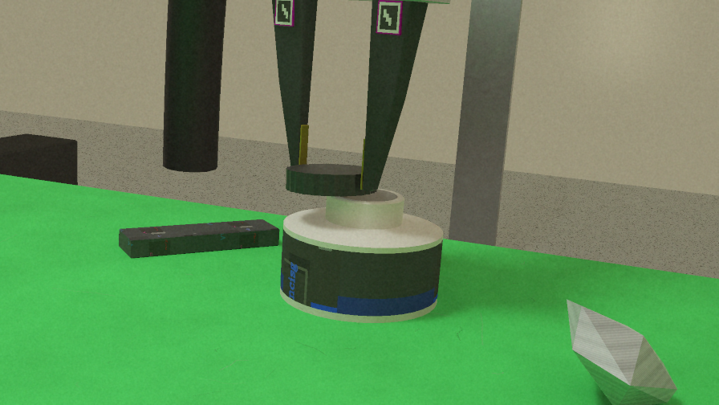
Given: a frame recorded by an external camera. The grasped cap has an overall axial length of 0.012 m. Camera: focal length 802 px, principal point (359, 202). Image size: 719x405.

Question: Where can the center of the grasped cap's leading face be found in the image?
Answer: (331, 189)
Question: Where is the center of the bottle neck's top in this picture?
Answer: (365, 194)
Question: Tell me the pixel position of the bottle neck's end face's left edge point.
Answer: (328, 191)
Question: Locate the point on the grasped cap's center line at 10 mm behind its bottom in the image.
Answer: (331, 172)
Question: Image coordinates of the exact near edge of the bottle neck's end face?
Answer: (366, 202)
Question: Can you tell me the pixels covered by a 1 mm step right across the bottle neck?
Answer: 1.7
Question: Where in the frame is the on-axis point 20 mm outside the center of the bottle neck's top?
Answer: (368, 160)
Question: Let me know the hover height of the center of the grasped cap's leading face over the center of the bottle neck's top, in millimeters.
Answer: 2
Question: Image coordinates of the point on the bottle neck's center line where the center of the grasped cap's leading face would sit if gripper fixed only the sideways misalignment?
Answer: (366, 190)
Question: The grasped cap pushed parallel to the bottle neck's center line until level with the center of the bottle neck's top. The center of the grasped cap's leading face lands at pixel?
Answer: (331, 192)
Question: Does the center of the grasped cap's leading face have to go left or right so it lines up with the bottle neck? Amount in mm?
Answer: 20 mm right
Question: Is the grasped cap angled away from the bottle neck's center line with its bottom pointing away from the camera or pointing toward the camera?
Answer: toward
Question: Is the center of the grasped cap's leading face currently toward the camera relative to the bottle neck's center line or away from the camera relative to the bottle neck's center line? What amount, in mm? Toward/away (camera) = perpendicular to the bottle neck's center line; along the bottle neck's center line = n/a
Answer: Hard to tell from this view: somewhere between 5 mm toward and 7 mm away. I'd look again from closer, or from another side.
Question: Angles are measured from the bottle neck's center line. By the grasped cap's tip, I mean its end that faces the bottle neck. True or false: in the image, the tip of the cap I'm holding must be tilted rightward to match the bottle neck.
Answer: False
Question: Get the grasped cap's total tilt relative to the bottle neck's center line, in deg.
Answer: 4
